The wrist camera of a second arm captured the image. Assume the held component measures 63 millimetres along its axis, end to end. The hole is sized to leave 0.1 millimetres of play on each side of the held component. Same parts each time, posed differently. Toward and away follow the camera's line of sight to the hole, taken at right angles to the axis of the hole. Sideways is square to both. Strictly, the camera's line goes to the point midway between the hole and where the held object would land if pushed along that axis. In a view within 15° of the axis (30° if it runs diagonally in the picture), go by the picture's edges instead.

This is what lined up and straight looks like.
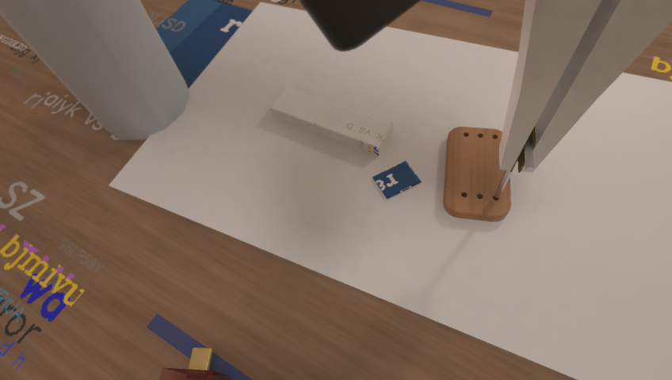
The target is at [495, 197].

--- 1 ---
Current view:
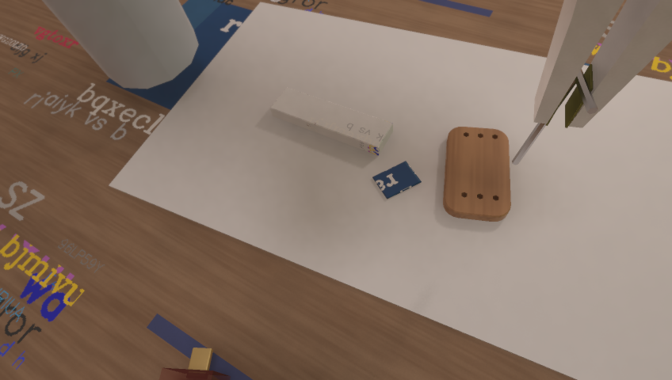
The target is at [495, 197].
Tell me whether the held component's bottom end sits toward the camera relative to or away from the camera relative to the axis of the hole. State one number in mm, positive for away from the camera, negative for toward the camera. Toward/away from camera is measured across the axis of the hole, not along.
1.3
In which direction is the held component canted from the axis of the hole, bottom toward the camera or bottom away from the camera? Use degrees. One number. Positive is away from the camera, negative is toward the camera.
-7
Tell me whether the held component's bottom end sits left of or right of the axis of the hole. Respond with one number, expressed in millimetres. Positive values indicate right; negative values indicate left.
0.9
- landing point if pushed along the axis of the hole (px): [498, 196]

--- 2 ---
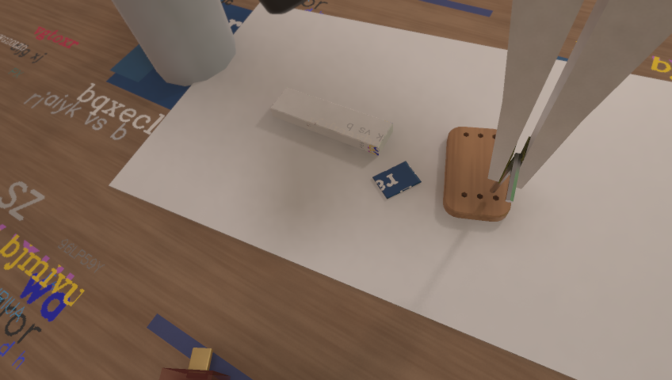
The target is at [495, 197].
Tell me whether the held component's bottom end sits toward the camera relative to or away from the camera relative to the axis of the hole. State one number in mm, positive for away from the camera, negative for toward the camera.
0.8
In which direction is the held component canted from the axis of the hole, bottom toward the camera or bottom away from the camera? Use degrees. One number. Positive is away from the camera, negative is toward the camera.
16
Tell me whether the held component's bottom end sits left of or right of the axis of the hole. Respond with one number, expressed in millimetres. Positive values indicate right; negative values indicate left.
-3.7
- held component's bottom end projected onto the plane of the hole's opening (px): [490, 194]

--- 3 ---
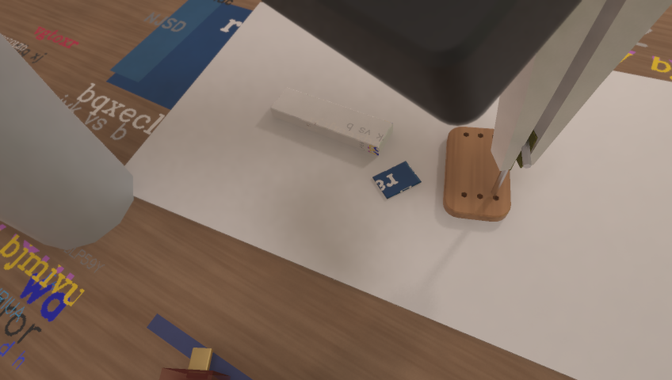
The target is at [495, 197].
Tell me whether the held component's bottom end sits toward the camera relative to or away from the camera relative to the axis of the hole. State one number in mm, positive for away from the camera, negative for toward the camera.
1.2
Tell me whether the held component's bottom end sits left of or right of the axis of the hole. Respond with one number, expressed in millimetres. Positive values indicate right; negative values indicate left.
-2.4
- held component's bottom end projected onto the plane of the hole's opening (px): [492, 194]

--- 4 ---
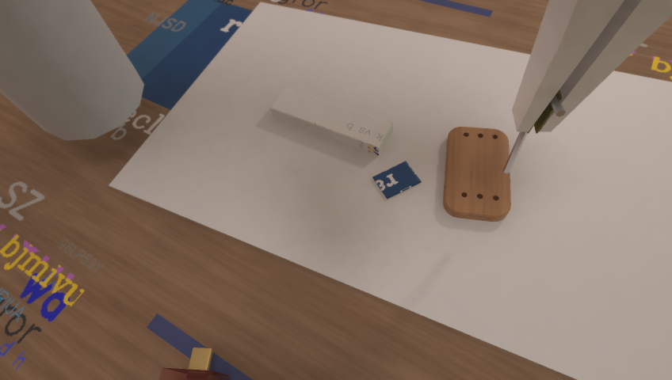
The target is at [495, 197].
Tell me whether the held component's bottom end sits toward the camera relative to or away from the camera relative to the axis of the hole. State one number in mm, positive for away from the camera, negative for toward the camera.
3.2
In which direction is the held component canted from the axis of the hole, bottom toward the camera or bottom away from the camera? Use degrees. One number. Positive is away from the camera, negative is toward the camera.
-8
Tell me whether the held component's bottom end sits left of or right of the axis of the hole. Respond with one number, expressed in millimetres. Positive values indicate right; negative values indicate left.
-1.3
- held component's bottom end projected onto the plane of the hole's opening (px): [495, 193]

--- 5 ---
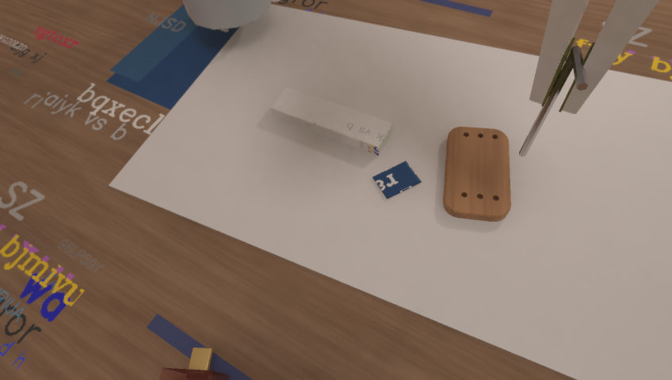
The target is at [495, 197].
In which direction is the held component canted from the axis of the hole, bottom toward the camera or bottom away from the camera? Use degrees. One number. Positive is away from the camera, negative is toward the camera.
-7
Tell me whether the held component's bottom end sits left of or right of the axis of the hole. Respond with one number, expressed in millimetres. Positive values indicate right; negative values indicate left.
2.2
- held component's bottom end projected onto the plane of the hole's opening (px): [500, 198]

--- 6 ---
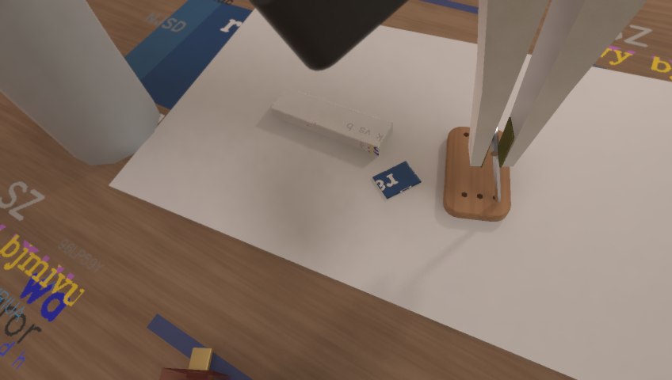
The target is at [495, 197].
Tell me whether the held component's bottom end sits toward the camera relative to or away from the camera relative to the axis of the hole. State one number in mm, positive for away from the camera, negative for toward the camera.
-2.5
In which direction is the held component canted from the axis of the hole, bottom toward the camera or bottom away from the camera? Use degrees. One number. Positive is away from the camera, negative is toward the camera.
-4
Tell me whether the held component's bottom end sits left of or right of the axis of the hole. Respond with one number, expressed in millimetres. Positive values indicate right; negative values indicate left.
1.8
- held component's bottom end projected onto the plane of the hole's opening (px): [497, 202]

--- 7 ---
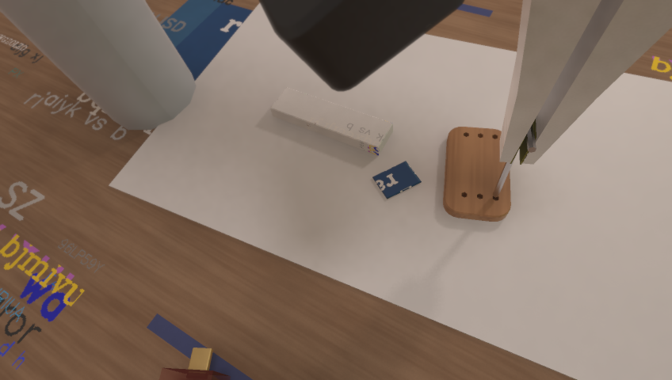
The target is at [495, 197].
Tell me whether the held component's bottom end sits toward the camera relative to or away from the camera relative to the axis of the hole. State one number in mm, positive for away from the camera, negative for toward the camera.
0.2
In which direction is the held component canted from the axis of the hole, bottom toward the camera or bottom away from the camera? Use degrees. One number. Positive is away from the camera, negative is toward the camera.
-9
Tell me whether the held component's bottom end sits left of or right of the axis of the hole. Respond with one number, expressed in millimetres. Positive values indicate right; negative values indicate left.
-1.0
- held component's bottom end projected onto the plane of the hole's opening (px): [494, 197]
